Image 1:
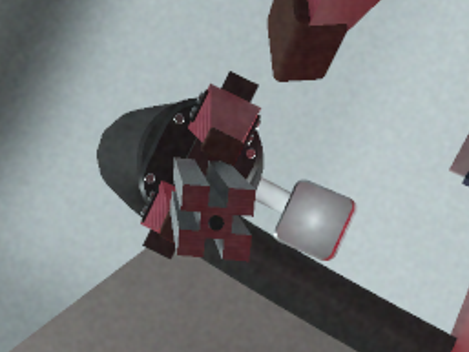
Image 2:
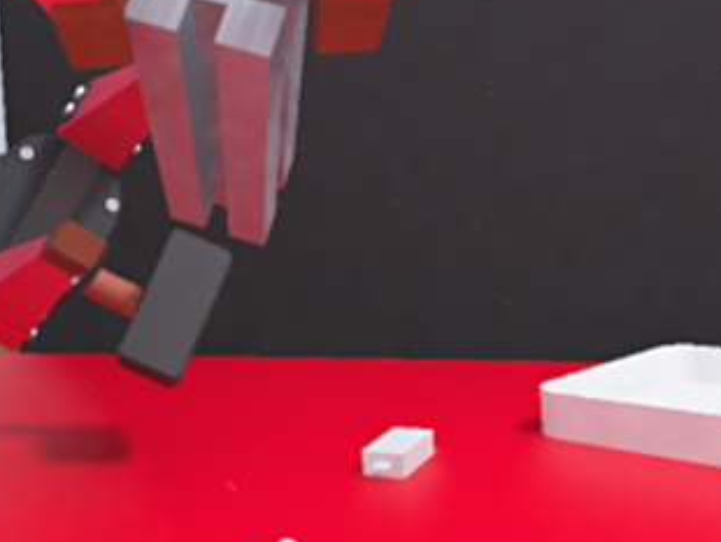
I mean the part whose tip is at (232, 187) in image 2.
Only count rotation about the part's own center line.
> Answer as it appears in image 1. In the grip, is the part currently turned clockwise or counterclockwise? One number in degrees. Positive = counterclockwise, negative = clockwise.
21
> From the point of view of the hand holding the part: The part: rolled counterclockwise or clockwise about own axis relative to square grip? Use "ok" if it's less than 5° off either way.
Clockwise
